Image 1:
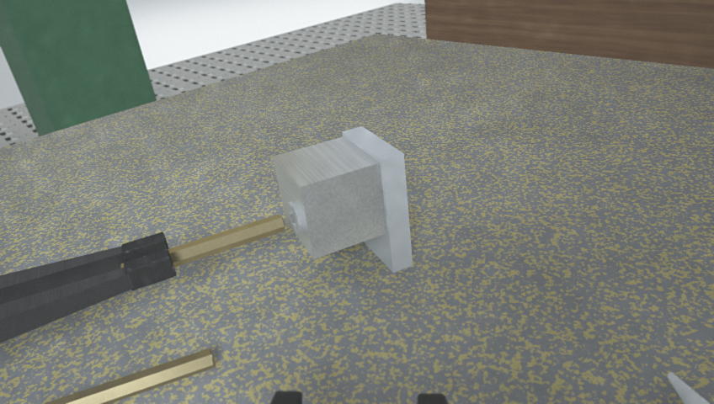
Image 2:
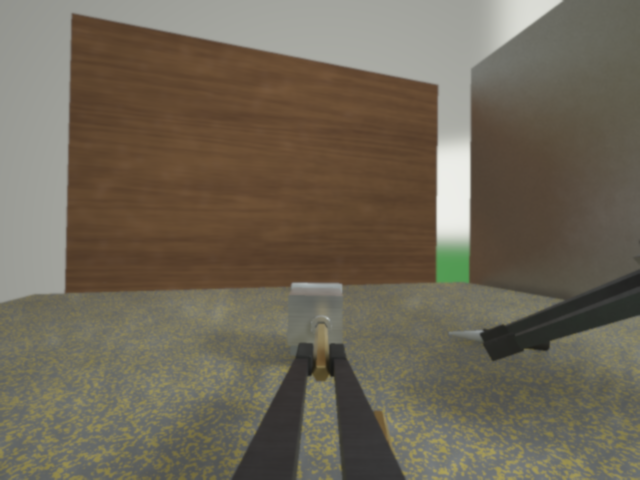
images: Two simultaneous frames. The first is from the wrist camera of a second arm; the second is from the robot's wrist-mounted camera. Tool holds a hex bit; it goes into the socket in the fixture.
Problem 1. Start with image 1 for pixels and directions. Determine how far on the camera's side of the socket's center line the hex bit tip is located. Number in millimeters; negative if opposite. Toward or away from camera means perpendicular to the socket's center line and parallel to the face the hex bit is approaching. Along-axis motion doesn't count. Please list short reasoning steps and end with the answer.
Image 1: tip at (282, 222), socket at (292, 218)
Image 2: tip at (321, 328), socket at (321, 326)
Let g be the gap along the axis, d the offset away from image 1's camera, and s the offset downward in image 1
s ≈ 0.1 mm
In image 1 it looks 4.6 mm out along the axis: 0.98 g + 0.2 d = 4.6
In image 2 it looks 0.3 mm across the axis (right is positive): -0.86 d + 0.5 s = 0.3
Solving: g = 4.8 mm, d = -0.3 mm
Answer: 0.3
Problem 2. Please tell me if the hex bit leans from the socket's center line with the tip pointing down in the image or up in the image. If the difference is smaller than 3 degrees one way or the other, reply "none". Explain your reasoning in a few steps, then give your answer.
Tip at (282, 222)
30 mm back along its center line: (213, 244)
If it were straight, that would be at (213, 244)
The difference has a component of 0.1 px down in the image
At about 2.45 px/mm, that's 0.1 / 2.45 = 0.0 mm
Its rear end leans asin(0.0 / 30) = 0° that way
Answer: none
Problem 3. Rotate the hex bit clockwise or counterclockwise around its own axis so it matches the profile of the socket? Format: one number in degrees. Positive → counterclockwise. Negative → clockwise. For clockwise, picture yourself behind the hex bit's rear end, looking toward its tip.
0
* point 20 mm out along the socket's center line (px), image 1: (247, 233)
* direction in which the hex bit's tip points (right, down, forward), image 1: [0.90, -0.29, 0.32]
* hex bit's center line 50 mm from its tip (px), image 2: (321, 359)
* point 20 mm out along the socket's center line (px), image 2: (320, 336)
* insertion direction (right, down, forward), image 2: [0.01, 0.01, 1.00]
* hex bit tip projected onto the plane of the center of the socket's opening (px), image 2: (321, 326)
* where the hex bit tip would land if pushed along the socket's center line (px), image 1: (293, 218)
